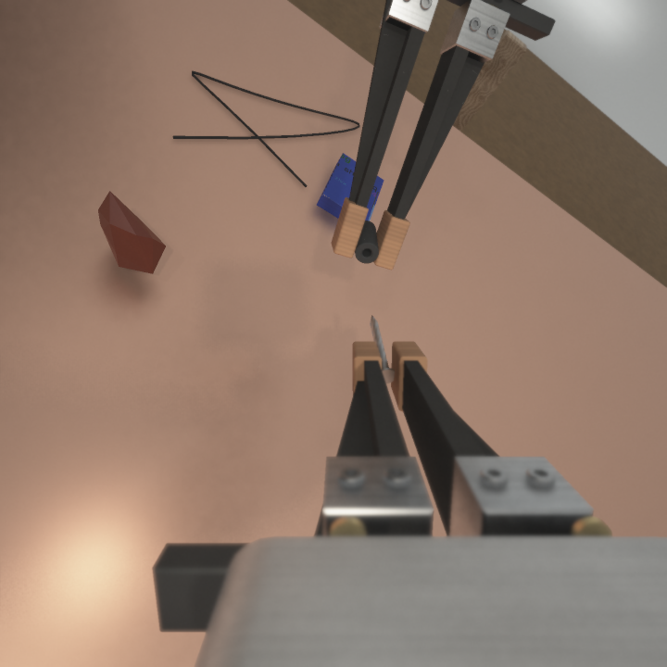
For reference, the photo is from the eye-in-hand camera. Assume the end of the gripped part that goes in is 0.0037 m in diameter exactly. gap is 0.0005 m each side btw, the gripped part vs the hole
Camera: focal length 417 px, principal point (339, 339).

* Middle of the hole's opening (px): (367, 253)
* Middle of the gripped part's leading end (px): (372, 315)
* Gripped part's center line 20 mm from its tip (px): (378, 344)
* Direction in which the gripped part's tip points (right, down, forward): [-0.09, -0.66, 0.74]
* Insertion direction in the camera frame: [0.00, -0.67, 0.74]
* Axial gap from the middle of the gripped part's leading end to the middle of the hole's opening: 27.4 mm
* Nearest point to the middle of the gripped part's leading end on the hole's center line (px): (369, 285)
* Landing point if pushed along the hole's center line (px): (369, 282)
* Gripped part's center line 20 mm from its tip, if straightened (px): (374, 344)
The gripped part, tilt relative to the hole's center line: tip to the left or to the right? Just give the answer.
Left
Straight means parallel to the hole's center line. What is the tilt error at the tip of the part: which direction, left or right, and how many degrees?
Left, 5°
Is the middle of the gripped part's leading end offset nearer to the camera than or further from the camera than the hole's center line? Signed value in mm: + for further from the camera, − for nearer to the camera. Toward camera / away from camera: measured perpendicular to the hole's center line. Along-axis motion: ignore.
17.2
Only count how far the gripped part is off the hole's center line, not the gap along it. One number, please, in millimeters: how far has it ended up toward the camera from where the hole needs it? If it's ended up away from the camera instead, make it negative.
-17.2 mm
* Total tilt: 5°
